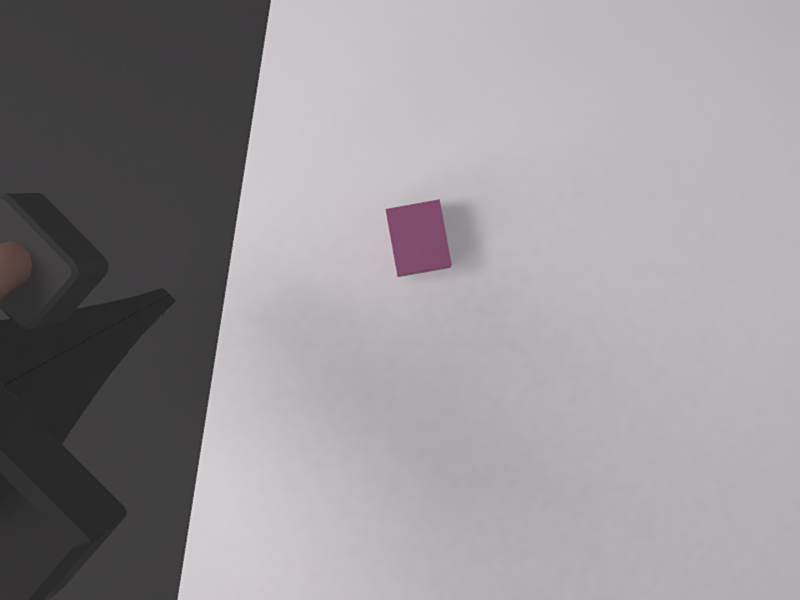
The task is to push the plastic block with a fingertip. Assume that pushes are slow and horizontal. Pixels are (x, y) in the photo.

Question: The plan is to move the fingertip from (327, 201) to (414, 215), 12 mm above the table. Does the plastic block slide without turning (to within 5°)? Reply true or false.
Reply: false
